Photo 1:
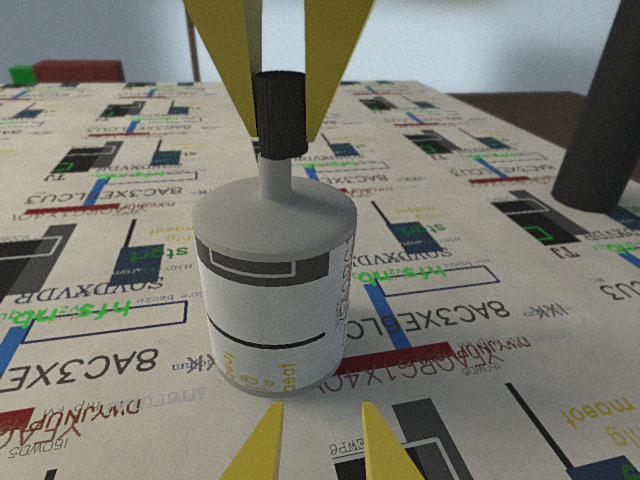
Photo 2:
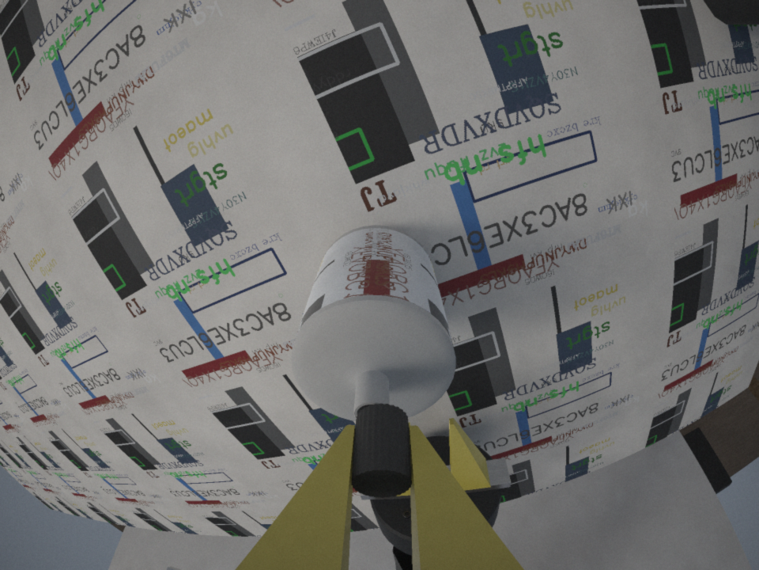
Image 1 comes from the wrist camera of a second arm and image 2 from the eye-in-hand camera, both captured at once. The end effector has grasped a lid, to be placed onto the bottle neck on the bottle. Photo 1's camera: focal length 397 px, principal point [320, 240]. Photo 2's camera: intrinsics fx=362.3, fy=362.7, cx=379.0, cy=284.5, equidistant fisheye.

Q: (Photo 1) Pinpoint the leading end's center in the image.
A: [283, 149]

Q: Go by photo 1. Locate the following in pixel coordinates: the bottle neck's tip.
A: [274, 154]

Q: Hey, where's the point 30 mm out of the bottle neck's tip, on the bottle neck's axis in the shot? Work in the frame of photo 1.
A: [271, 53]

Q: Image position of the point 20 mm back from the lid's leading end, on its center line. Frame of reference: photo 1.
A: [282, 83]

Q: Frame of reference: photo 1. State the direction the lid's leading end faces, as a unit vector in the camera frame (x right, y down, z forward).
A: [-0.03, 0.84, 0.54]

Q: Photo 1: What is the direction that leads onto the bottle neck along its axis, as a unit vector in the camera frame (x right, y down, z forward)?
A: [-0.03, 0.85, 0.53]

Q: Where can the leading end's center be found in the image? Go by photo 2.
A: [382, 420]

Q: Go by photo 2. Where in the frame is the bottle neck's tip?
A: [371, 414]

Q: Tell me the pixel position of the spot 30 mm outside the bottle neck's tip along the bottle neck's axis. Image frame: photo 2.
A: [368, 501]

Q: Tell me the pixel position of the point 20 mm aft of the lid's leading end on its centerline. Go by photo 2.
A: [381, 477]

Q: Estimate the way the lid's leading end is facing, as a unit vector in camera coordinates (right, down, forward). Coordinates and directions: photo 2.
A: [0.01, -0.49, 0.87]

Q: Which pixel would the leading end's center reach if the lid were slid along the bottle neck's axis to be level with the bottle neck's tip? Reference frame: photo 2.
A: [382, 415]

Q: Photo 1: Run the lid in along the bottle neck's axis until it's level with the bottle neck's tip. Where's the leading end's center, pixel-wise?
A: [283, 155]

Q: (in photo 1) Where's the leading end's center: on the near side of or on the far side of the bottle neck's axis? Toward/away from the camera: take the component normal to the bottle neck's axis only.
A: Near side

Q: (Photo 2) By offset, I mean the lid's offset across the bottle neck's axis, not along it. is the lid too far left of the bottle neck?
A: no

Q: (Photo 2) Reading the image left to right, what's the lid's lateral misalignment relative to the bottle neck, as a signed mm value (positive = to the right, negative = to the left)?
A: +3.2 mm

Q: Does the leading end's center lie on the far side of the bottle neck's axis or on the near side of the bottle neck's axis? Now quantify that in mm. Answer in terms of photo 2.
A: Far side, 0.4 mm
